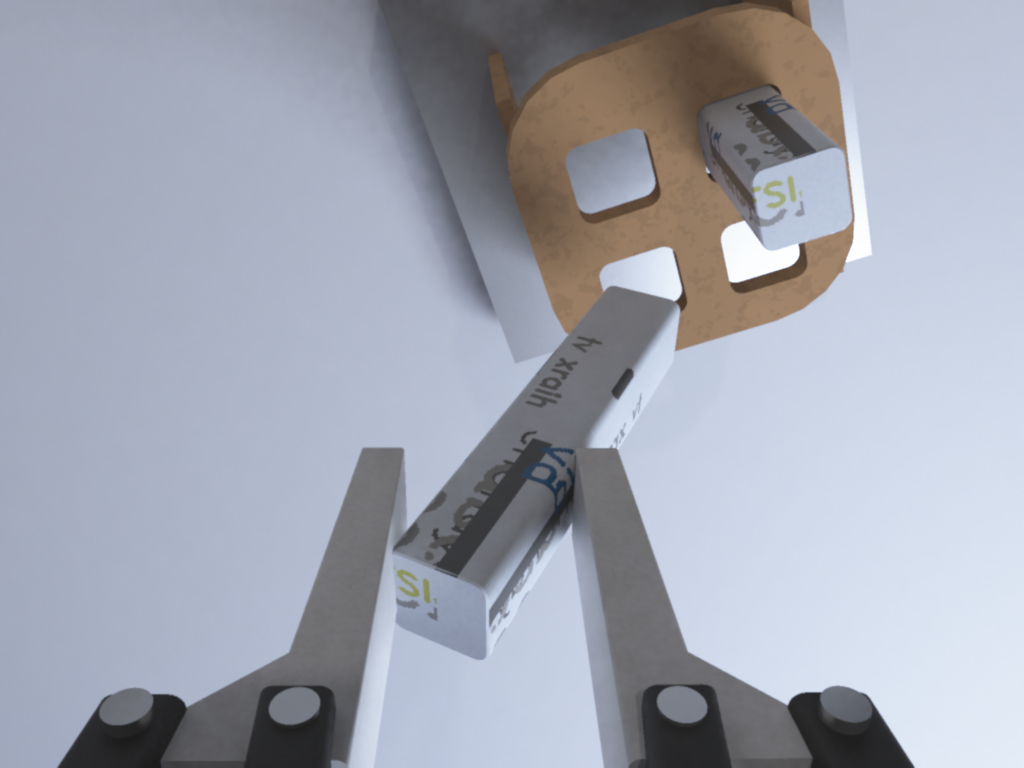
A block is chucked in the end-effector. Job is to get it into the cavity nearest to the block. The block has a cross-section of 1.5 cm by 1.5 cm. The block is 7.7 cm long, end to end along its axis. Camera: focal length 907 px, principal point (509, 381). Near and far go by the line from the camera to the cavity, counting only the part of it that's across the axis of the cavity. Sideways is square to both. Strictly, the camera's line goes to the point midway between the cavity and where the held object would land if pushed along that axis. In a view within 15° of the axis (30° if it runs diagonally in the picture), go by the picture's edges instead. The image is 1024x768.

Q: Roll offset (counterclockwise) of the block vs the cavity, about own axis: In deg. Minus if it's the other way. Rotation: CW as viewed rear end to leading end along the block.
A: -19
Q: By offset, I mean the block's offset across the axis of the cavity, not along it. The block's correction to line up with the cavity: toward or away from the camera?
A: Away
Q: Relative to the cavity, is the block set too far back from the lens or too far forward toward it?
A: Too far forward toward the lens, 3.6 mm.
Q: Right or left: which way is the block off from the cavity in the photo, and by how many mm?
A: Left, 3.5 mm
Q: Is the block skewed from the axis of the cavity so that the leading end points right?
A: yes
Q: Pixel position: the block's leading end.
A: (639, 325)
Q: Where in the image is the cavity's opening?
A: (643, 289)
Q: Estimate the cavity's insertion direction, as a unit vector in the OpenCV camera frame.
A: [-0.06, -0.54, 0.84]
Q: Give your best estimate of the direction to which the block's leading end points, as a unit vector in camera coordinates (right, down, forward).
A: [0.45, -0.52, 0.73]
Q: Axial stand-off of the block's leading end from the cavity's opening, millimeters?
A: 19.1 mm
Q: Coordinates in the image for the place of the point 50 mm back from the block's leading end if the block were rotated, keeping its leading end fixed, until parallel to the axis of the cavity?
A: (701, 492)
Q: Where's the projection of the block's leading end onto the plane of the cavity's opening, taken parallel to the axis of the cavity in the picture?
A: (623, 281)
